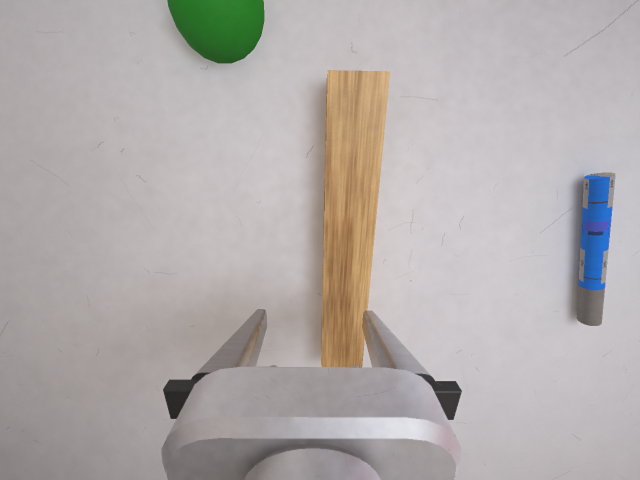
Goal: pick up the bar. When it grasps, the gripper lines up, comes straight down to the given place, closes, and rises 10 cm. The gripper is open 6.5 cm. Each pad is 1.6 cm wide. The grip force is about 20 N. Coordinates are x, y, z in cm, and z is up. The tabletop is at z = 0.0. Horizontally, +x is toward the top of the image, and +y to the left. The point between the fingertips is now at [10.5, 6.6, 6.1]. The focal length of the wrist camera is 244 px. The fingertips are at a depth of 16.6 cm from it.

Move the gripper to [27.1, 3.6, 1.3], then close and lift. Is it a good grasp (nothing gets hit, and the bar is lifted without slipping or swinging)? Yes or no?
No
